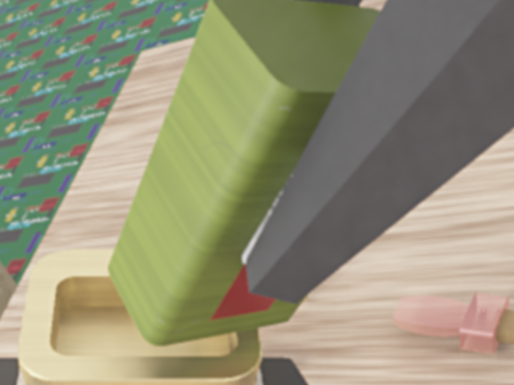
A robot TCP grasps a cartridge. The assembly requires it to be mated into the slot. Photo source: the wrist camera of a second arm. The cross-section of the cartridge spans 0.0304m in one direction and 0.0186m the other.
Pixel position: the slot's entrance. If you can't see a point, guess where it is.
(143, 313)
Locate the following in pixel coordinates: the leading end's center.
(201, 292)
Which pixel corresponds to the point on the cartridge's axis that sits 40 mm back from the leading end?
(320, 82)
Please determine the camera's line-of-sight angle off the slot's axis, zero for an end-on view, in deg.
46°
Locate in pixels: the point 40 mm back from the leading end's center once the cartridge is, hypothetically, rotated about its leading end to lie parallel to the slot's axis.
(224, 55)
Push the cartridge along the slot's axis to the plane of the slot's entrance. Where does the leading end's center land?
(199, 314)
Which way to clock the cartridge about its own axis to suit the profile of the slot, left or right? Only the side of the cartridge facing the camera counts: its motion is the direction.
Left
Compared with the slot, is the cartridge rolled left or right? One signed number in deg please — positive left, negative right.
-26
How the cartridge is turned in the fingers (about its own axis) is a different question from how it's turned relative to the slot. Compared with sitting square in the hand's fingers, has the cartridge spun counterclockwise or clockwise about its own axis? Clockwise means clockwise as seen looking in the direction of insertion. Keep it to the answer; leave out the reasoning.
Counterclockwise
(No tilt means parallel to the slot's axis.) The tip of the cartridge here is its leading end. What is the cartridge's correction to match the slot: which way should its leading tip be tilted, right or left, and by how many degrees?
Right, 18 degrees
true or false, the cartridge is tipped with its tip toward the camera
false
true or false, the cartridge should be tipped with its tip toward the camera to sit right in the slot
true
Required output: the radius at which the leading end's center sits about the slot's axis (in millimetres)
10.1 mm
